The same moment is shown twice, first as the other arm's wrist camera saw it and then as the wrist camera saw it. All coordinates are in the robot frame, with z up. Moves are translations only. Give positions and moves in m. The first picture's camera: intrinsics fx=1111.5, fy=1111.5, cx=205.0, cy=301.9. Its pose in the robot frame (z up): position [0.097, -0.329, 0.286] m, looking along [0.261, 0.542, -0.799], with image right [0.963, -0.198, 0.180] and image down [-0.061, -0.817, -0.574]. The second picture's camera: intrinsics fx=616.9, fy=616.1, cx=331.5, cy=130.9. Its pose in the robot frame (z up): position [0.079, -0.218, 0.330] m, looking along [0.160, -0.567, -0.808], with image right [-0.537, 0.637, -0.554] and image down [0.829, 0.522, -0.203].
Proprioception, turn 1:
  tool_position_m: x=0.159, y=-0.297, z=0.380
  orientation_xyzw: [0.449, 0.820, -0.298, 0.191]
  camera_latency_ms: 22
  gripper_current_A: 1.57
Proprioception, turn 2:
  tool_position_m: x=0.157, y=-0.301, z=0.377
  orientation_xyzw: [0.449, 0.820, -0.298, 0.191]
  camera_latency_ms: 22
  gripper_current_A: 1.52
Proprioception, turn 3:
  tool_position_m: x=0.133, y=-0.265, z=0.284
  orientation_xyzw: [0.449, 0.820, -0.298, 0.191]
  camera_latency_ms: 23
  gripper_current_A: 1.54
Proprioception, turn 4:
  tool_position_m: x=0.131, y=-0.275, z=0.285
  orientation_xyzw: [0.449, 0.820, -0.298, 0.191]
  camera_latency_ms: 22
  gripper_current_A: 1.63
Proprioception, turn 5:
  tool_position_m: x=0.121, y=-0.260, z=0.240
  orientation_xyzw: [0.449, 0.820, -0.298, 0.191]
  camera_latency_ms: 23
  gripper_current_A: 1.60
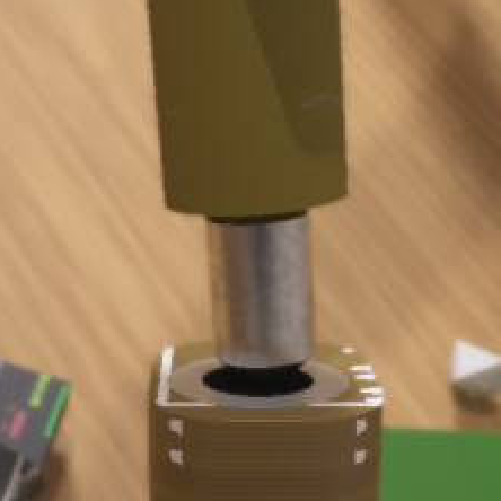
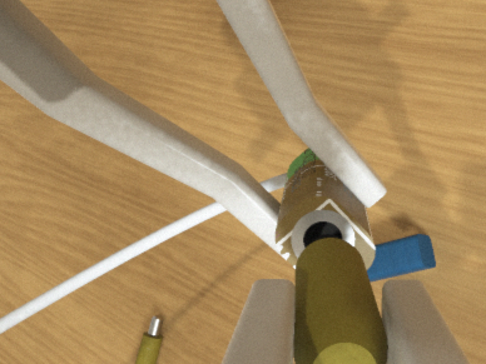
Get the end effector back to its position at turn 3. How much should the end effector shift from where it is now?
x=0.012, y=-0.005, z=0.044
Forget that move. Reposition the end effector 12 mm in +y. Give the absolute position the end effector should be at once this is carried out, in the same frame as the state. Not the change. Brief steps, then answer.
Now at x=0.121, y=-0.260, z=0.240
Move by x=0.000, y=0.012, z=0.000
x: 0.121 + 0.000 = 0.121
y: -0.260 + 0.012 = -0.248
z: 0.240 + 0.000 = 0.240
So: x=0.121, y=-0.248, z=0.240
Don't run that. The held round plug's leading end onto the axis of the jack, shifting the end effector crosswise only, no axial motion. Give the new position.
x=0.120, y=-0.262, z=0.241
